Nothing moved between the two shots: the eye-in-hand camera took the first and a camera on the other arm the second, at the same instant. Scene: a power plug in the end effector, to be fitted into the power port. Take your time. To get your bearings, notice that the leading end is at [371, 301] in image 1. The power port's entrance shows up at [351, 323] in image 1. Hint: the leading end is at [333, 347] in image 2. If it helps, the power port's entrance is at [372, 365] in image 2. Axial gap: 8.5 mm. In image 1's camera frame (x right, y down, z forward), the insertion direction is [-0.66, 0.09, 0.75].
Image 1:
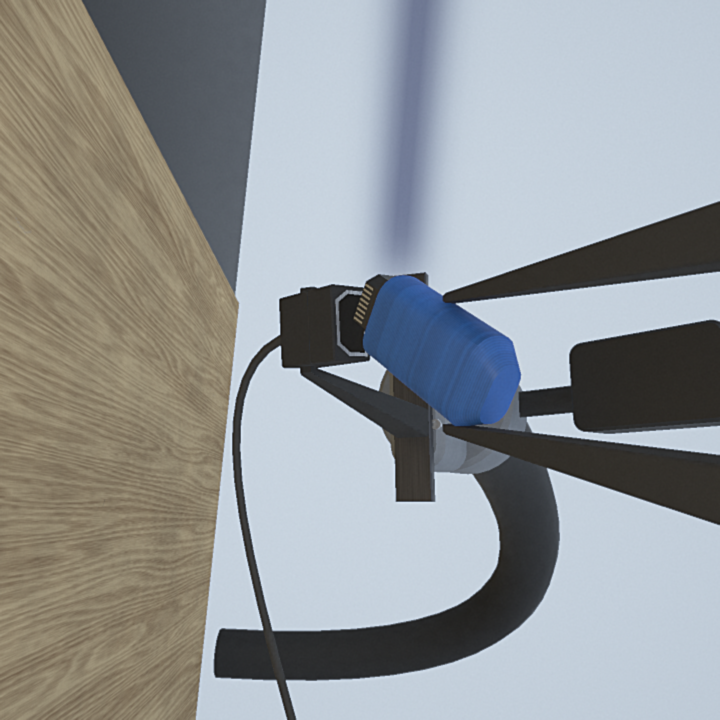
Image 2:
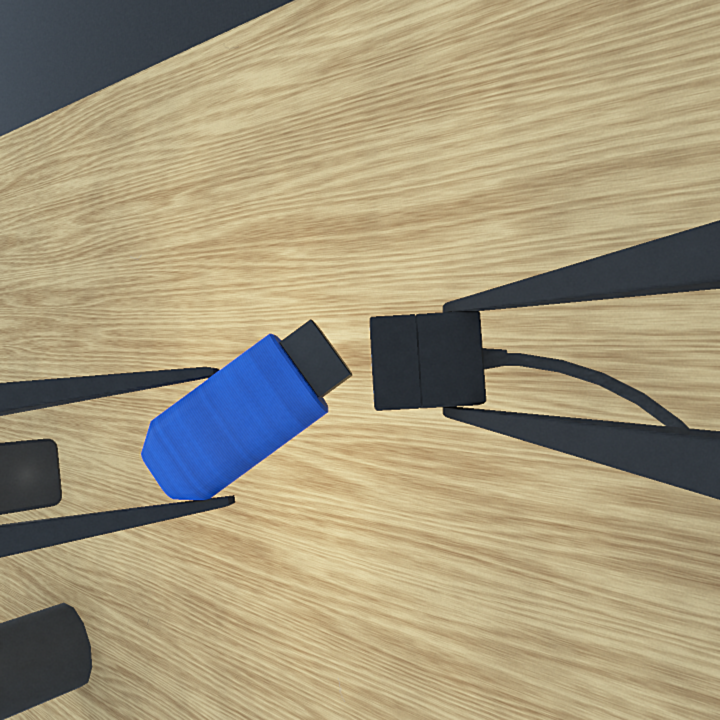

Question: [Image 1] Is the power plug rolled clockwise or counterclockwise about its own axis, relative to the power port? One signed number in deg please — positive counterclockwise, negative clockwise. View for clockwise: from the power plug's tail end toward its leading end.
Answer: 0.0
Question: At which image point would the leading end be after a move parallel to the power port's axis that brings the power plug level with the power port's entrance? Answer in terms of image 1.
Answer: [349, 306]
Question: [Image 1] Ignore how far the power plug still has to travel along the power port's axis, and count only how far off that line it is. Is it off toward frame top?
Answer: Yes
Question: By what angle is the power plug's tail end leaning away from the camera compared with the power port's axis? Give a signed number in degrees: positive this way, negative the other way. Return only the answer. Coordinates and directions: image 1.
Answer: -11.3
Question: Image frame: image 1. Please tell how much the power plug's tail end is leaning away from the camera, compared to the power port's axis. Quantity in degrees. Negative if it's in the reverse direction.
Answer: -11.3
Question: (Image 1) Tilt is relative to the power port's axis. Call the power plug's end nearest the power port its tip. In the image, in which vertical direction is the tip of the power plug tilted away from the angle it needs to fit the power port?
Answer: Up
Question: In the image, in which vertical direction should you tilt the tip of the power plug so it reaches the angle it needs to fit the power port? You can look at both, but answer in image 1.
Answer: Down
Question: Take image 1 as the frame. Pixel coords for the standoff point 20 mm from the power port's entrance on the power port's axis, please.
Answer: [404, 312]
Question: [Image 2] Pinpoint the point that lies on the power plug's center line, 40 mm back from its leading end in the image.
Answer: [191, 451]
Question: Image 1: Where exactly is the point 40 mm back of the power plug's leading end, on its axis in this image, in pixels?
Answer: [472, 375]
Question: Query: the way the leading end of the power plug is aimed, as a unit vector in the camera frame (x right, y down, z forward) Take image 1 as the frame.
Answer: [-0.54, -0.46, 0.70]
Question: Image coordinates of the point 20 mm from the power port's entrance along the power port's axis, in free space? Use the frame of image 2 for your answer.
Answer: [283, 370]
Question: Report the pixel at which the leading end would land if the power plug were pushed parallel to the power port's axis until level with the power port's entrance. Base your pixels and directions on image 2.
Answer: [371, 345]
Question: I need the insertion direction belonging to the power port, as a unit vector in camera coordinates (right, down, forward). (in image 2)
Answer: [1.00, -0.06, -0.03]
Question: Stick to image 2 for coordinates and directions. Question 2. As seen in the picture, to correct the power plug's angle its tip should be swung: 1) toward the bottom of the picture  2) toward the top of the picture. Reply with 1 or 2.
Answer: 1
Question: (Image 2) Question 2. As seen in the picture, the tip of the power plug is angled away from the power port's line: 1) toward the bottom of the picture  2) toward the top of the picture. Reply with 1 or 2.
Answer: 2
